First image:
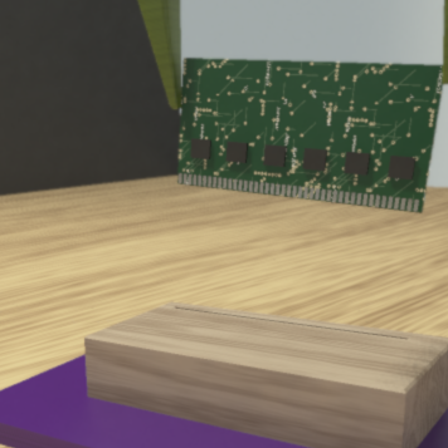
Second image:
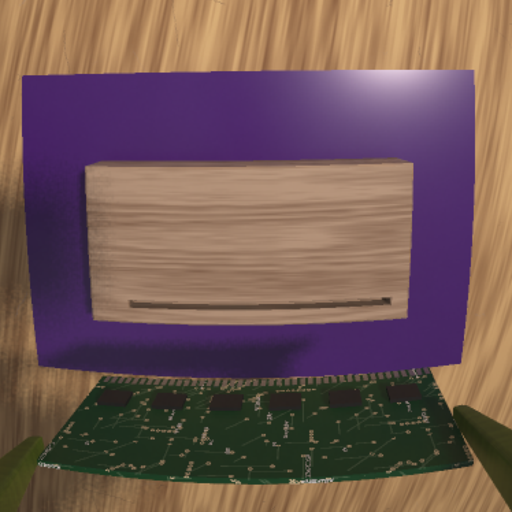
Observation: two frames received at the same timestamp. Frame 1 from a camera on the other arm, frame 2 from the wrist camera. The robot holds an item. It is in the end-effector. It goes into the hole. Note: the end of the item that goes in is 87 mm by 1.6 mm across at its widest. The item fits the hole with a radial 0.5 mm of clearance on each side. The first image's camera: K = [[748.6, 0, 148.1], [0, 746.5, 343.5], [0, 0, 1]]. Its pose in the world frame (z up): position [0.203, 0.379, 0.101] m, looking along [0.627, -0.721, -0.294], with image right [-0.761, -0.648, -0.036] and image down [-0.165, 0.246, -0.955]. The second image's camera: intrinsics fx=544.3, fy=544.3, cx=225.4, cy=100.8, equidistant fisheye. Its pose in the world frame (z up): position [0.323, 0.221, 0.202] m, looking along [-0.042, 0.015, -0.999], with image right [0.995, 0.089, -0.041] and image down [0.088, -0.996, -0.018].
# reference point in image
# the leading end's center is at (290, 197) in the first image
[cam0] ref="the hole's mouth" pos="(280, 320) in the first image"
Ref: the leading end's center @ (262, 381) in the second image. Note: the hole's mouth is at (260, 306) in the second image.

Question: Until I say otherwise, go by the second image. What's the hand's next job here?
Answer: Swing the item's tail end 5° right, pivoting on its leading end. Turn it 3° clockwise, as seen from its tail end. Move the item 0.05 cm right and 0.56 cm toward the camera. Then guide it straight in.
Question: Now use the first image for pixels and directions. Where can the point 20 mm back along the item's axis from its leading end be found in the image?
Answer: (296, 136)
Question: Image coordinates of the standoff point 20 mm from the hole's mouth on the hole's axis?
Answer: (281, 264)
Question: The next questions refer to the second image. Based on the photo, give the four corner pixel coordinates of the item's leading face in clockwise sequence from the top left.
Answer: (110, 375), (420, 367), (420, 372), (111, 380)
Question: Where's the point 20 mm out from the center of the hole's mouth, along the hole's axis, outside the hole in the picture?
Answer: (261, 330)
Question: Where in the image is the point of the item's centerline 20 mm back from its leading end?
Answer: (256, 420)
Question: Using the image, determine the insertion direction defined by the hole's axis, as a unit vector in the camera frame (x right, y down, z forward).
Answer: [0.04, 0.02, 1.00]
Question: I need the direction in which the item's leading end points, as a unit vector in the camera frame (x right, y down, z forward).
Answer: [0.13, 0.02, 0.99]
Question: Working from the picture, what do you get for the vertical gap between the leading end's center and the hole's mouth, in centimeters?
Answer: 4.24 cm
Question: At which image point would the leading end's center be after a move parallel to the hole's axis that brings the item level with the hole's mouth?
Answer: (259, 322)
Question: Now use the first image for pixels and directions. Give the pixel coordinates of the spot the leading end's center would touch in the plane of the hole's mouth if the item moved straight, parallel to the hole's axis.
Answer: (288, 317)
